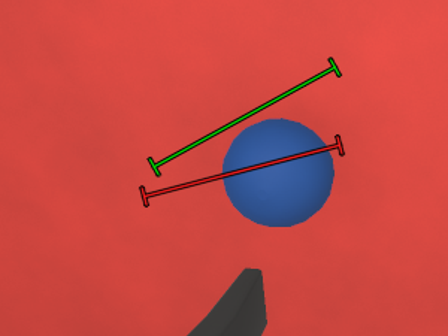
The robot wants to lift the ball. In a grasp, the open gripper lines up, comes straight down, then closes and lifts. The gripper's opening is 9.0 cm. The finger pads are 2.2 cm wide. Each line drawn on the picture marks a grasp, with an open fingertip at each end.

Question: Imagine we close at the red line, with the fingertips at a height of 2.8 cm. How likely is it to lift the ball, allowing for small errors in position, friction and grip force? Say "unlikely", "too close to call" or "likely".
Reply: likely
